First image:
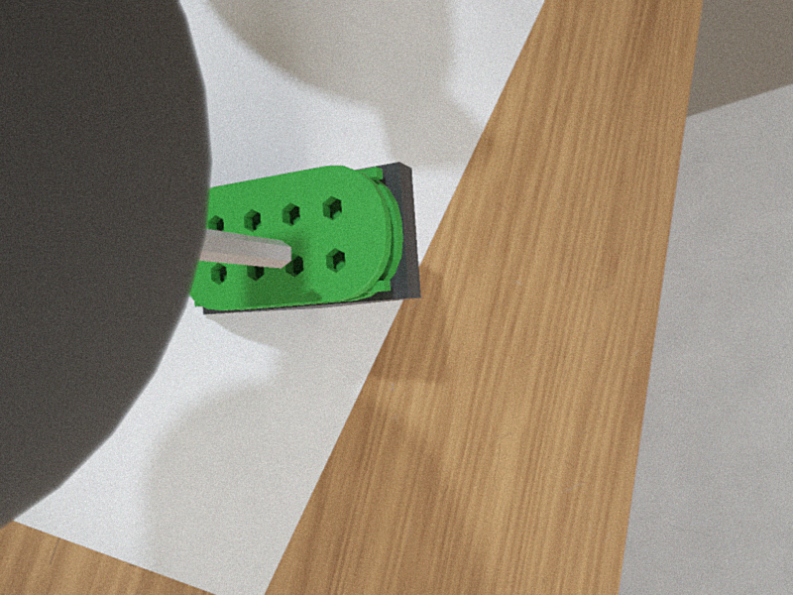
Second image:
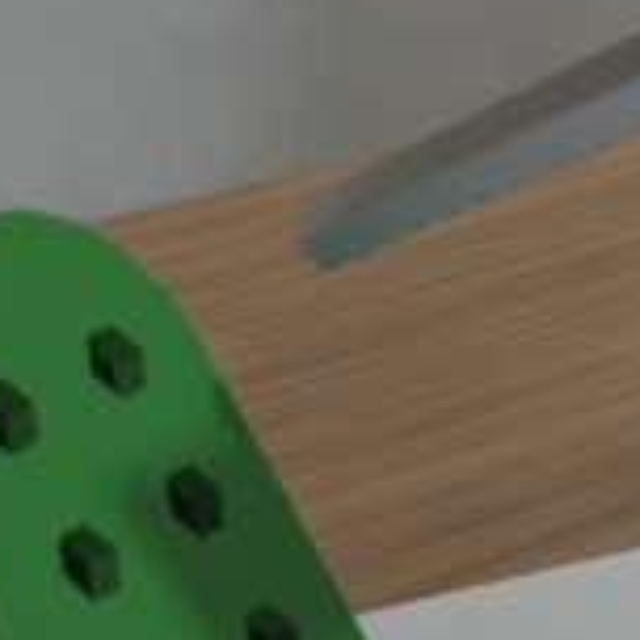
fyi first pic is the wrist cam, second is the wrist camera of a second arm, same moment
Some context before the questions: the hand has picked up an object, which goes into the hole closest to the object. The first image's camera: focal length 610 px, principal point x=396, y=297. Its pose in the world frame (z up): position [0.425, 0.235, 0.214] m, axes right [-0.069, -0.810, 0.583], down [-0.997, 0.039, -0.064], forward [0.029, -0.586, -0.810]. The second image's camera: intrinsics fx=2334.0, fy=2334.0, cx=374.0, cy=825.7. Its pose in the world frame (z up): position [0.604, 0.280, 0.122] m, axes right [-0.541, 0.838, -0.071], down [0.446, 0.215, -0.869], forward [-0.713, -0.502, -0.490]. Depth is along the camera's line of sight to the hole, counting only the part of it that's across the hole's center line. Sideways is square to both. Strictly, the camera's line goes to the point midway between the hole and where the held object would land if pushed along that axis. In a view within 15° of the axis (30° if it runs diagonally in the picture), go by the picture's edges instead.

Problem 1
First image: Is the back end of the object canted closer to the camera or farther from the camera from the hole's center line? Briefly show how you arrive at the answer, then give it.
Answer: If it were straight, the object would be seen about 35° from end-on
It's seen about 40° from end-on
Its back end leans 40 - 35 = 5° farther from the camera, so its tip points closer to the camera
Answer: Farther
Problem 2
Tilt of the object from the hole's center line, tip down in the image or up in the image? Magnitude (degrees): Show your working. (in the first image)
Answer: Tip at x=282, y=254
20 mm back along its center line: x=226, y=247
If it were straight, that would be at x=232, y=249
The difference has a component of 0.8 px up in the image
At about 4.33 px/mm, that's 0.8 / 4.33 = 0.2 mm
Its back end leans asin(0.2 / 20) = 1° that way, so its tip points down in the image
Answer: 1° down
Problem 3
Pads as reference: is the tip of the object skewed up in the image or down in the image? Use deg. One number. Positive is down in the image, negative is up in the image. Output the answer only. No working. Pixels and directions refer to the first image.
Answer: 1
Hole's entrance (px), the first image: x=335, y=260
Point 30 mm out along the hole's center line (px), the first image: x=277, y=253
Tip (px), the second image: x=317, y=234
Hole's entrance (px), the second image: x=116, y=361
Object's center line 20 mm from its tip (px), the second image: x=493, y=151
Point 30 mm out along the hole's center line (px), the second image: x=334, y=223
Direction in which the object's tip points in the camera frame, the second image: [-0.71, 0.16, 0.68]
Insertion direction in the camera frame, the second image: [-0.69, 0.25, 0.68]
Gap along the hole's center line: 27.9 mm
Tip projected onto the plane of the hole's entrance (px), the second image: x=117, y=362
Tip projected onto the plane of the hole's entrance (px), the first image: x=335, y=260
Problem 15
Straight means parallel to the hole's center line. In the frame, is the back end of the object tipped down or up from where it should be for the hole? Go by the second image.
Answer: down
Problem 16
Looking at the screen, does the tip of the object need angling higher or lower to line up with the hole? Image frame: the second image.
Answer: Lower
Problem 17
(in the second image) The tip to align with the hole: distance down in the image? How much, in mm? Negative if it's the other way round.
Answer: 0.0
